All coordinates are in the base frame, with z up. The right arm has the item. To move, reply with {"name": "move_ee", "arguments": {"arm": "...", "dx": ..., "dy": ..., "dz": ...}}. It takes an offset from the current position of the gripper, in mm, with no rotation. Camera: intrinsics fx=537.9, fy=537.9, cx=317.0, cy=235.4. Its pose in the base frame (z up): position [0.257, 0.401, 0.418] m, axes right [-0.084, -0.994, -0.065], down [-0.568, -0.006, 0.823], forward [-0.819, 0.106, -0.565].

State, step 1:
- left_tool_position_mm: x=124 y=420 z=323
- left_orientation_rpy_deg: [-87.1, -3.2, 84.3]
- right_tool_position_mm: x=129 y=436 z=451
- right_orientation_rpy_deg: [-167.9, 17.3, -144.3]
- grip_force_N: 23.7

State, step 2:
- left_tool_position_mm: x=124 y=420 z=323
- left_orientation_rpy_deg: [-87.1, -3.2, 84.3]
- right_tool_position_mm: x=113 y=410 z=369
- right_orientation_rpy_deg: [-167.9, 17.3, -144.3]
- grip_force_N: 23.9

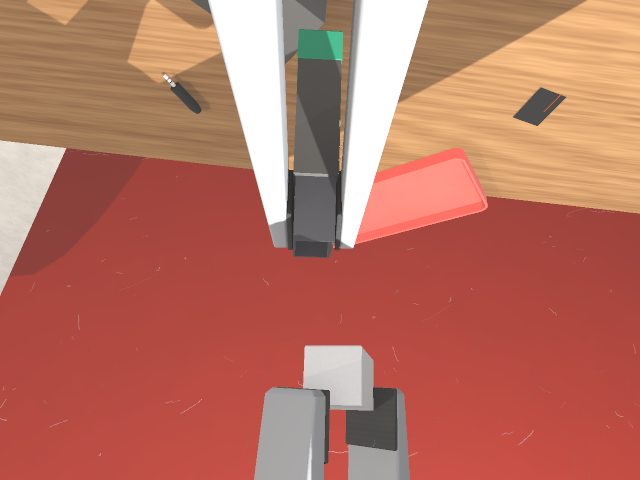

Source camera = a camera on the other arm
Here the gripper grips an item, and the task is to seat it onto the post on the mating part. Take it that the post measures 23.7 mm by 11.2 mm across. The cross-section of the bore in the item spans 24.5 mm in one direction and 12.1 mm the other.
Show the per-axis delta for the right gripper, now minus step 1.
x=-16 y=-26 z=-82

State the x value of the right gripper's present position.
113 mm
